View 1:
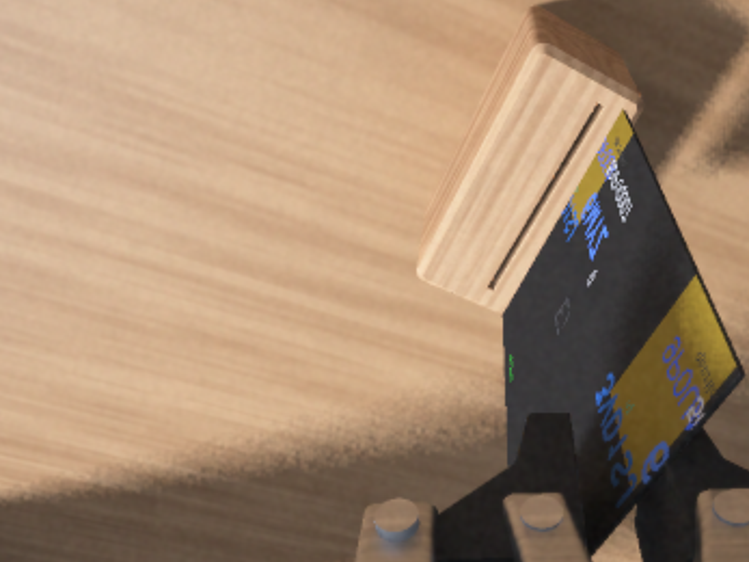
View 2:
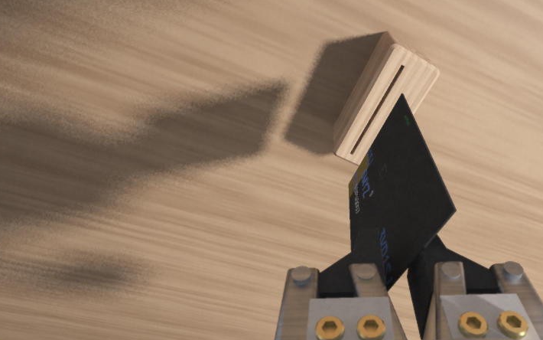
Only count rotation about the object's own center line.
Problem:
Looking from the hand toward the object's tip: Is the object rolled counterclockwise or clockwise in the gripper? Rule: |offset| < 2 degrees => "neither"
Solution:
Clockwise

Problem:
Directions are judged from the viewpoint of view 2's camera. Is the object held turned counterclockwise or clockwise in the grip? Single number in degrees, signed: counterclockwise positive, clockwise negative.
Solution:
-27
